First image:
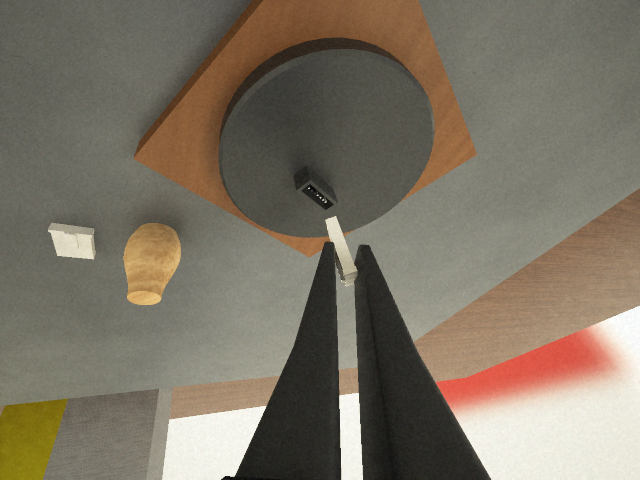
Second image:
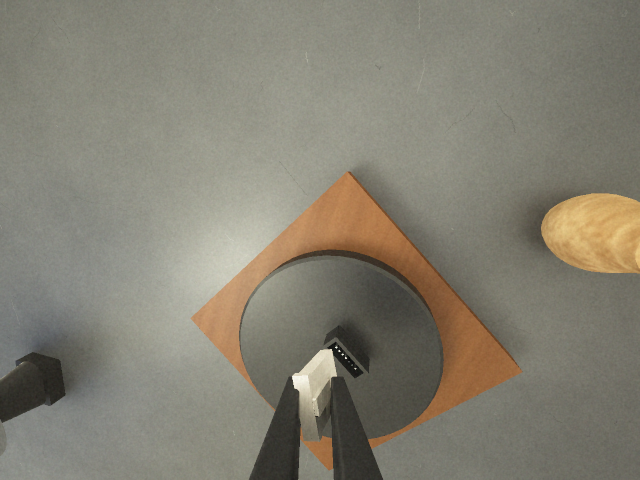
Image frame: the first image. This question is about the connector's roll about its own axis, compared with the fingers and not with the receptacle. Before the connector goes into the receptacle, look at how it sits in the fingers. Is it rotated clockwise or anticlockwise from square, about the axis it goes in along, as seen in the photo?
It's rotated anticlockwise from square.
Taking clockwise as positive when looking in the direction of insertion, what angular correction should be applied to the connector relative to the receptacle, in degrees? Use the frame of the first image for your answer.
-27.6°
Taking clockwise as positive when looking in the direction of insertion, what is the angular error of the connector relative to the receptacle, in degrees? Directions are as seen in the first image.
27.6°
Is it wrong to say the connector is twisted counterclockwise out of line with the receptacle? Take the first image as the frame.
Yes
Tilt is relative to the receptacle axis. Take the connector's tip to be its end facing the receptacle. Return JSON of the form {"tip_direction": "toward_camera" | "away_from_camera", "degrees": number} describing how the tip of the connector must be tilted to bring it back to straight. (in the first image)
{"tip_direction": "away_from_camera", "degrees": 14.3}
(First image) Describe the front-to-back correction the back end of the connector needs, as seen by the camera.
Leaning toward the camera
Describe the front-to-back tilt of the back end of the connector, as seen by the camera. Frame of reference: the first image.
Leaning away from the camera
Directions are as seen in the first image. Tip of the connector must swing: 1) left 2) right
2
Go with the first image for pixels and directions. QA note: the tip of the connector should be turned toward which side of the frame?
Right
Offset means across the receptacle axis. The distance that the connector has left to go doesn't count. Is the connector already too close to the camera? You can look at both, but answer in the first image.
No
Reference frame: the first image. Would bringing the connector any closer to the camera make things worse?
No
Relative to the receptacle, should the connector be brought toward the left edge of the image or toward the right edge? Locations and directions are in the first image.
It should be brought toward the left edge.
